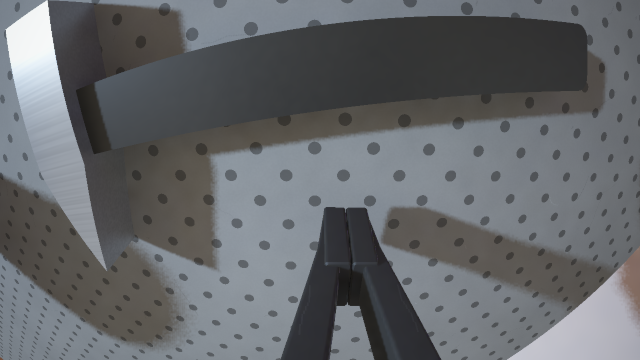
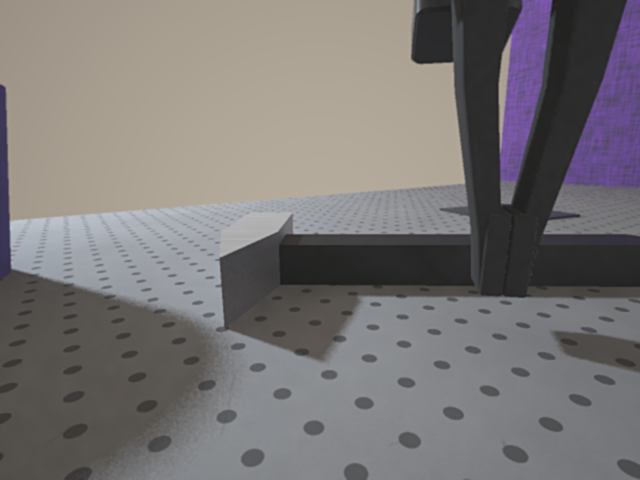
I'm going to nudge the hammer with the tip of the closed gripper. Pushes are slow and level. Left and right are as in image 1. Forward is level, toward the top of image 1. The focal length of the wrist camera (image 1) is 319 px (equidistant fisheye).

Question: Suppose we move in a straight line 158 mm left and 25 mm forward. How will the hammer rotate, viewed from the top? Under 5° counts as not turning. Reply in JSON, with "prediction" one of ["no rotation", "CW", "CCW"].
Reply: {"prediction": "CW"}

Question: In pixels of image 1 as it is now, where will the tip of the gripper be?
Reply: (12, 169)

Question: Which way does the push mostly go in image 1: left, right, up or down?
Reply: left

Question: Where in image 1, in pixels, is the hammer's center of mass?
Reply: (88, 111)
